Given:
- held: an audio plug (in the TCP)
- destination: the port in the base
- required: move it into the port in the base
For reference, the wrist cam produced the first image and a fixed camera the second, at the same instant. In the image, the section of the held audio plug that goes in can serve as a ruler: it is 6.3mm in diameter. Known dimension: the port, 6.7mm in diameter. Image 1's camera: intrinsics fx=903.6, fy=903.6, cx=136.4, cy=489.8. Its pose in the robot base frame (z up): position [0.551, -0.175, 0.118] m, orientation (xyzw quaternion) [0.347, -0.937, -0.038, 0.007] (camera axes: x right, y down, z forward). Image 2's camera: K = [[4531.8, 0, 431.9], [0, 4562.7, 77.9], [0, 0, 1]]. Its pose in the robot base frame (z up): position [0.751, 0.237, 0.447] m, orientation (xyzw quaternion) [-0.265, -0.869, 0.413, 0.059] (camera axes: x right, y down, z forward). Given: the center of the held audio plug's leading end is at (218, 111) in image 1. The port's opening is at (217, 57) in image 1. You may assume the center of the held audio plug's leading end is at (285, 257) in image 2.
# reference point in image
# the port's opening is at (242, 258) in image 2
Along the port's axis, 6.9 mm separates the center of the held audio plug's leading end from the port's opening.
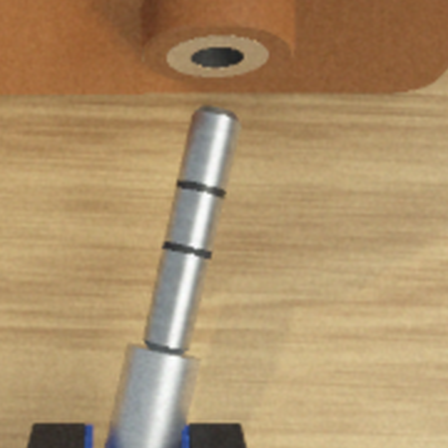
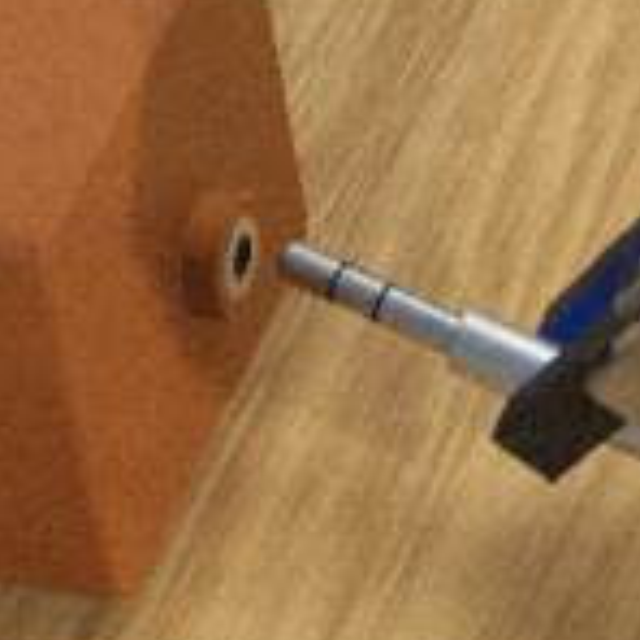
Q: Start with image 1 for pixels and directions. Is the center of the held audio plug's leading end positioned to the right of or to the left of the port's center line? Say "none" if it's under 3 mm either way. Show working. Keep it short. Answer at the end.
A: Tip at (218, 111), port at (217, 57)
Gap along the axis ≈ 6.9 mm
Pushed straight in, it lands at (218, 53)
Its miss has a component of 1.6 px to the right
Scale that way ≈ 8.16 px/mm
Offset = 1.6 / 8.16 = 0.2 mm
Answer: none

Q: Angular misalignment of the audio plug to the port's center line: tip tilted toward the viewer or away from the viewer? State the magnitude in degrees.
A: 8° toward

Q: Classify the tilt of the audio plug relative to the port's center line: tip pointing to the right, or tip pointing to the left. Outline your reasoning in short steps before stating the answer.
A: Tip at (218, 111)
30 mm back along its center line: (164, 351)
If it were straight, that would be at (216, 357)
The difference has a component of 53.4 px to the left
At about 7.83 px/mm, that's 53.4 / 7.83 = 6.8 mm
Its back end leans asin(6.8 / 30) = 13° that way, so its tip points to the right
Answer: right

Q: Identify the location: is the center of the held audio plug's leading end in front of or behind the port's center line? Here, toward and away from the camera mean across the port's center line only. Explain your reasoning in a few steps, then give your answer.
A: Image 1: tip at (218, 111), port at (217, 57)
Image 2: tip at (285, 257), port at (242, 258)
Let g be the gap along the axis, d the offset away from image 1's camera, and s the offset to the right in image 1
s ≈ 0.2 mm
In image 1 it looks 6.0 mm out along the axis: 0.93 g + 0.36 d = 6.0
In image 2 it looks -1.0 mm across the axis (down is positive): 0.64 d - 0.77 s = -1.0
Solving: g = 7.0 mm, d = -1.3 mm
Answer: in front
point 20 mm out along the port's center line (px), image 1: (216, 222)
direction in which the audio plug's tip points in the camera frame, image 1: [0.22, -0.95, -0.22]
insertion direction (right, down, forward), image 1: [0.00, -1.00, -0.08]
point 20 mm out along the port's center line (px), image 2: (371, 277)
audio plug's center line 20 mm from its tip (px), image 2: (404, 312)
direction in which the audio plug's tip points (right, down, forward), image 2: [-0.86, -0.37, 0.35]
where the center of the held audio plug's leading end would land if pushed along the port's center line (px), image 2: (241, 251)
